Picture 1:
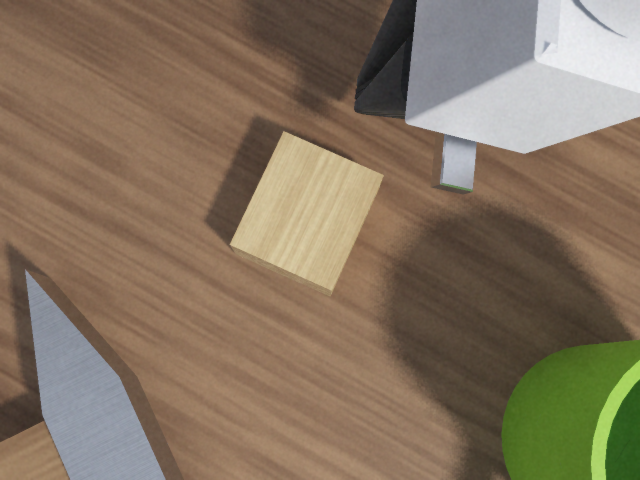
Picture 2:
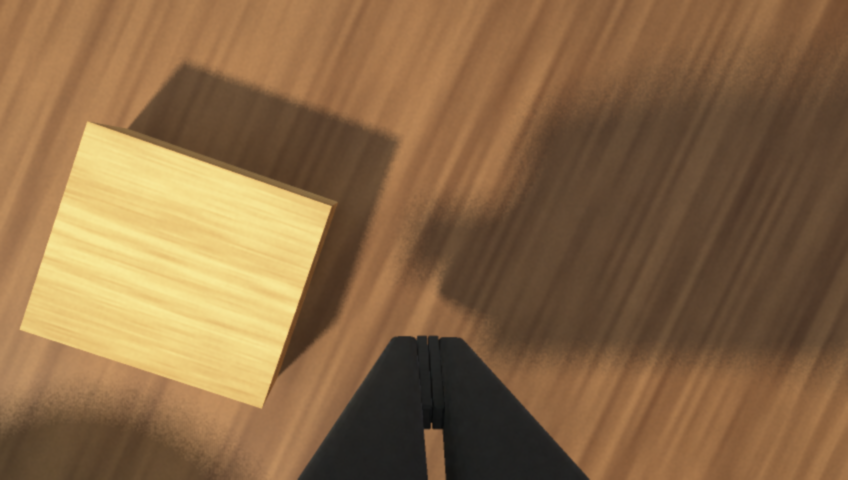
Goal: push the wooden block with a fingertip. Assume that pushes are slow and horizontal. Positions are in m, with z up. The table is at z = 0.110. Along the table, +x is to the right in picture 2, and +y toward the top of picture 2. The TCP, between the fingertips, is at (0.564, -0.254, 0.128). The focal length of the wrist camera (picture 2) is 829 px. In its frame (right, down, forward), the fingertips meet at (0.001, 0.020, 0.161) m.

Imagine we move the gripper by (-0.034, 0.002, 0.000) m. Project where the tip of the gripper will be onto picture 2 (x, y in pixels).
(249, 335)

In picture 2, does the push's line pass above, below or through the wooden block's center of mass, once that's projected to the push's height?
Below it

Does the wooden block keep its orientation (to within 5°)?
No.
